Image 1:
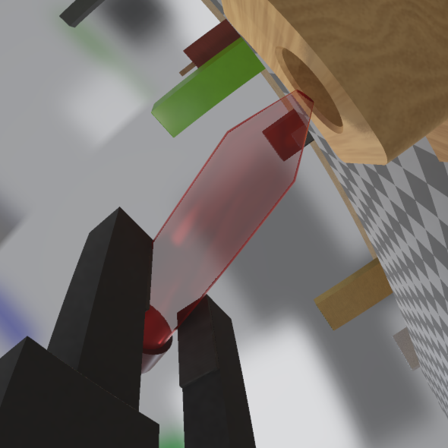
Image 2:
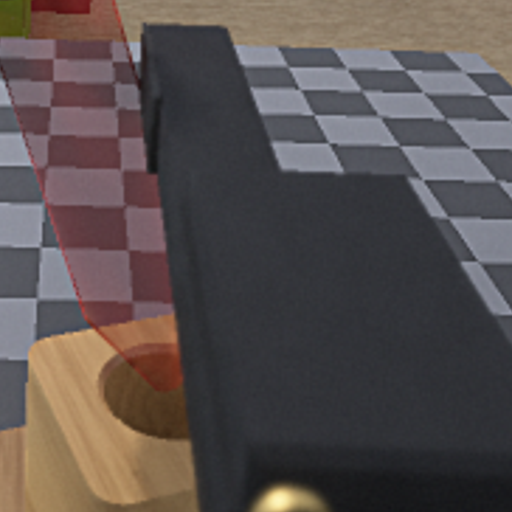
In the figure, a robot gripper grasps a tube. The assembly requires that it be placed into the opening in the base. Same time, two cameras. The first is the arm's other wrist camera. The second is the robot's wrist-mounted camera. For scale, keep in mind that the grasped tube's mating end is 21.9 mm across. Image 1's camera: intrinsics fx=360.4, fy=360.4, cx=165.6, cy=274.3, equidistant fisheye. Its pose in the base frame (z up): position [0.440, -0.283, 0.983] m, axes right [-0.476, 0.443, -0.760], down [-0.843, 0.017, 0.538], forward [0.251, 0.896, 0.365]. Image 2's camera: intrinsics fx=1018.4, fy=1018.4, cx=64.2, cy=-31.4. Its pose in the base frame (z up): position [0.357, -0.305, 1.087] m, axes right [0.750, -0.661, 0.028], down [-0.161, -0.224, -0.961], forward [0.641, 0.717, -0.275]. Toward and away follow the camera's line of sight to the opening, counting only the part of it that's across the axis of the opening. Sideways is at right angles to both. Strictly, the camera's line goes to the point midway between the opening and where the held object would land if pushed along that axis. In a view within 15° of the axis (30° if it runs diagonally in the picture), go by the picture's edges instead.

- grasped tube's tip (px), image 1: [305, 95]
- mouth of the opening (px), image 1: [308, 90]
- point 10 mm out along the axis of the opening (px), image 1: [278, 111]
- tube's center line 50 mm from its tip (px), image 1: [197, 243]
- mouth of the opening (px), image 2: [169, 388]
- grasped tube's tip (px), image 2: [167, 381]
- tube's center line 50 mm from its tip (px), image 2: [93, 149]
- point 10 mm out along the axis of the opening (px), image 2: [172, 342]
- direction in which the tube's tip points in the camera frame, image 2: [0.28, 0.92, 0.28]
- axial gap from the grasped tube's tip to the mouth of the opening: 1.9 mm
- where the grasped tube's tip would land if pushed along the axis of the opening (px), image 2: [167, 390]
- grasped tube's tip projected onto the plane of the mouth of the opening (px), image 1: [310, 92]
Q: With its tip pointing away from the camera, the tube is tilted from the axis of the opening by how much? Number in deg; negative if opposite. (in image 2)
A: 4
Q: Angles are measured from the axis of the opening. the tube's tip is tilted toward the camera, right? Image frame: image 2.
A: no
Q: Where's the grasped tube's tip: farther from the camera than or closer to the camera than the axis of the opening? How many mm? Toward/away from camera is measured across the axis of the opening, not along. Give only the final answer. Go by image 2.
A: closer, 0.6 mm
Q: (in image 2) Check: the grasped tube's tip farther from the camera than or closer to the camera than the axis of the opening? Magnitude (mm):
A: closer, 0.6 mm
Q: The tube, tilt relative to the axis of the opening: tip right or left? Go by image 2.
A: right
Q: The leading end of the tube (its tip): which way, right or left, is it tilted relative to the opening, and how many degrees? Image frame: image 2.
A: Right, 18°
